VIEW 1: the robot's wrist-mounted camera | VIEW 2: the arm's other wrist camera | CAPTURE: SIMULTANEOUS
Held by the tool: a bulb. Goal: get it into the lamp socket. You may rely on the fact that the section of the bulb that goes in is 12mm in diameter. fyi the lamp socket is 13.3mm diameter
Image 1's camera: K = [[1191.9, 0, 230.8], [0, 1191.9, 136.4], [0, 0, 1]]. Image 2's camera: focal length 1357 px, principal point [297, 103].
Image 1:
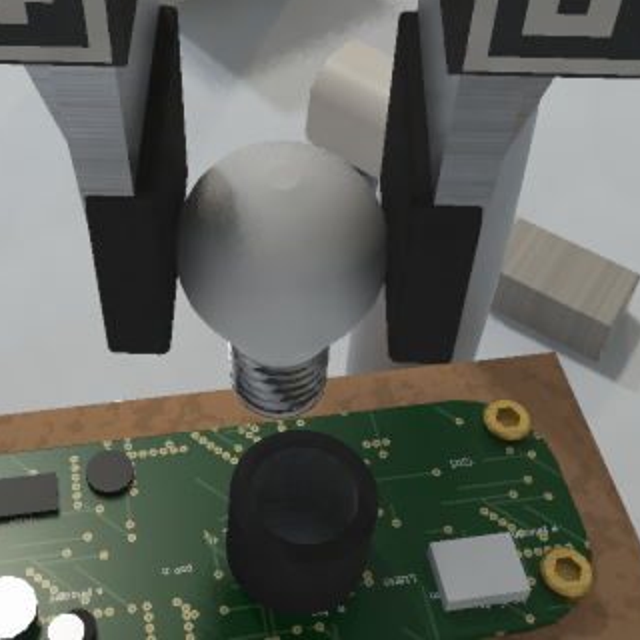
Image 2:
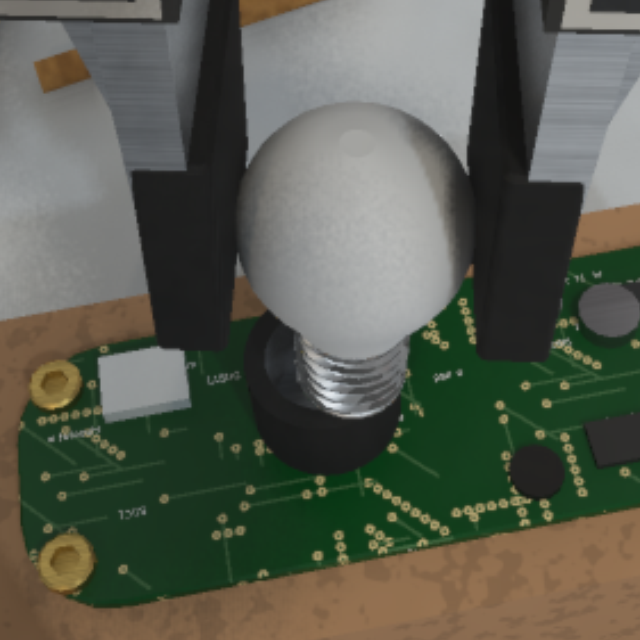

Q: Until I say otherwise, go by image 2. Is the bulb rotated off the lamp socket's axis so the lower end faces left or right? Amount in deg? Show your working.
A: Lower end at [351, 371]
30 mm back along its center line: [355, 194]
If it were straight, that would be at [337, 216]
The difference has a component of 21.0 px right
At about 11.12 px/mm, that's 21.0 / 11.12 = 1.9 mm
Its back end leans asin(1.9 / 30) = 4° that way, so its lower end points left
So: left, 4°

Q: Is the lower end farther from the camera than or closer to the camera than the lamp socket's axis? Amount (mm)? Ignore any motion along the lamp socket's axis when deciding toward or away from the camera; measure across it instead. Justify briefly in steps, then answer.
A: Image 2: lower end at [351, 371], lamp socket at [321, 356]
Image 1: lower end at [278, 377], lamp socket at [304, 493]
Let g be the gap along the axis, d the offset away from image 2's camera, and s the offset to the right in image 2
s ≈ 3.2 mm
In image 2 it looks -2.0 mm out along the axis: 0.47 g + 0.88 d - 0.02 s = -2.0
In image 1 it looks 12.7 mm out along the axis: 0.52 g - 0.83 d - 0.22 s = 12.7
Solving: g = 12.0 mm, d = -8.6 mm
So: closer, 8.6 mm

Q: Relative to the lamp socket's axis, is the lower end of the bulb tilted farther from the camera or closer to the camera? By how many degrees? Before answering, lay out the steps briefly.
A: Lower end at [351, 371]
30 mm back along its center line: [355, 194]
If it were straight, that would be at [337, 216]
The difference has a component of 20.8 px farther from the camera
At about 9.25 px/mm, that's 20.8 / 9.25 = 2.2 mm
Its back end leans asin(2.2 / 30) = 4° that way, so its lower end points closer to the camera
So: closer, 4°
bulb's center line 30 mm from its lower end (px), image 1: [282, 222]
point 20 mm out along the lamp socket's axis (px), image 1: [319, 398]
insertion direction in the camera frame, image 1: [-0.04, 0.74, 0.68]
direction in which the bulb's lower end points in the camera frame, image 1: [0.02, 0.68, 0.73]
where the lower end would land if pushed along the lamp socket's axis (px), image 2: [355, 421]
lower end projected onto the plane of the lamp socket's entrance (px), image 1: [271, 434]

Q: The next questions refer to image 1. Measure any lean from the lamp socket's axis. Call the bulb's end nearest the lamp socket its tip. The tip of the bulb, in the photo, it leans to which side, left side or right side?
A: right

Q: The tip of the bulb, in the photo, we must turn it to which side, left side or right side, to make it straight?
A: left
